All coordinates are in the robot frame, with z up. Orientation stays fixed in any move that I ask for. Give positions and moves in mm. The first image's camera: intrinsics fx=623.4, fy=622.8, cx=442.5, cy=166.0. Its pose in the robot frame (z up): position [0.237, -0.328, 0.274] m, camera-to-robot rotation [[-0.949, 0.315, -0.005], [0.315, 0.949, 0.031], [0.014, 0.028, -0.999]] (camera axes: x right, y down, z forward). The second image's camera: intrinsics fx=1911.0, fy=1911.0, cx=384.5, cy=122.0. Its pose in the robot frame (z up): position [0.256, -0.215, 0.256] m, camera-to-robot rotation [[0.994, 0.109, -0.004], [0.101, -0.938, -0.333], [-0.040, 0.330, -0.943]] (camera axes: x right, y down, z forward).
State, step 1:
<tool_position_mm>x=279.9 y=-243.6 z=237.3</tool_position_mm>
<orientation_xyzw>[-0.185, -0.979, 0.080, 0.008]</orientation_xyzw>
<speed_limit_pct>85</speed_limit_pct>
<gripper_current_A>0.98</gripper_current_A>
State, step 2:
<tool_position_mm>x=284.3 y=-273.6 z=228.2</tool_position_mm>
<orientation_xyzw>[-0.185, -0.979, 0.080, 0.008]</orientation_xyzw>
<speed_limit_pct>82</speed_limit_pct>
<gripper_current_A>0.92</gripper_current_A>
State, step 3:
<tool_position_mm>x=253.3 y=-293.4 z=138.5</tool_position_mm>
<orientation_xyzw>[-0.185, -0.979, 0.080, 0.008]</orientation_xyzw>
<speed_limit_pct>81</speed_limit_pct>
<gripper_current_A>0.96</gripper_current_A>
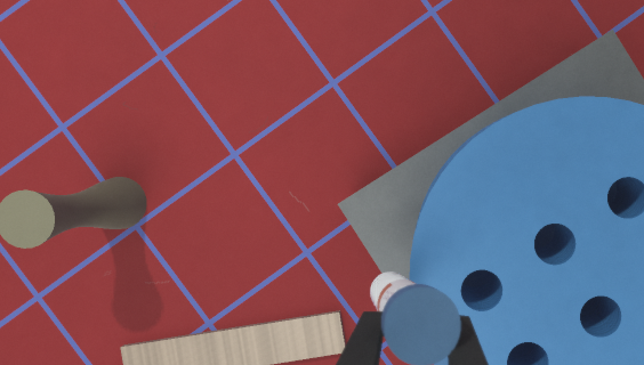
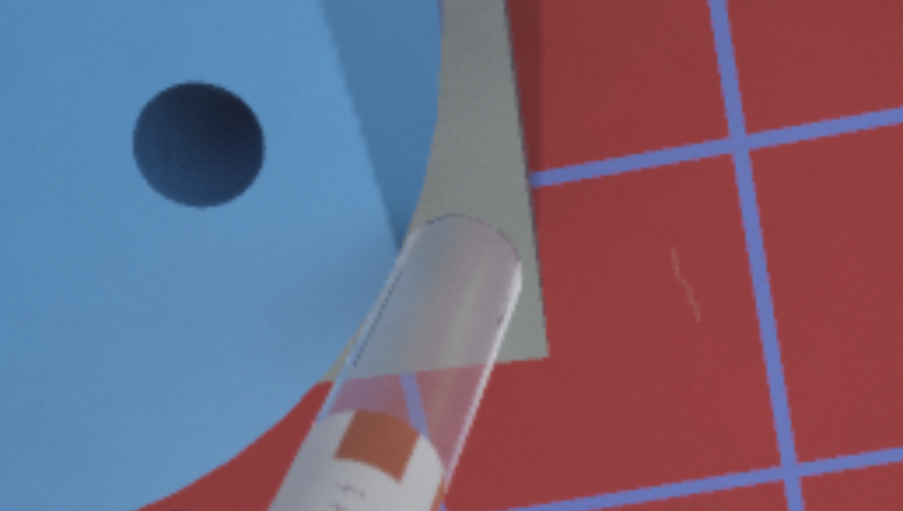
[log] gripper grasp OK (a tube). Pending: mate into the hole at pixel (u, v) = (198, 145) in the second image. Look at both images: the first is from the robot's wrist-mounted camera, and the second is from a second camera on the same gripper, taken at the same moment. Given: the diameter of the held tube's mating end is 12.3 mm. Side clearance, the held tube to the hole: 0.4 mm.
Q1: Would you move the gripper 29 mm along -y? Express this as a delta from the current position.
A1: x=0.0 y=-29.0 z=0.0

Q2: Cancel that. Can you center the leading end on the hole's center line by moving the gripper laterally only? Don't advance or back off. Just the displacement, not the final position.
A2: x=-27.2 y=9.2 z=0.0
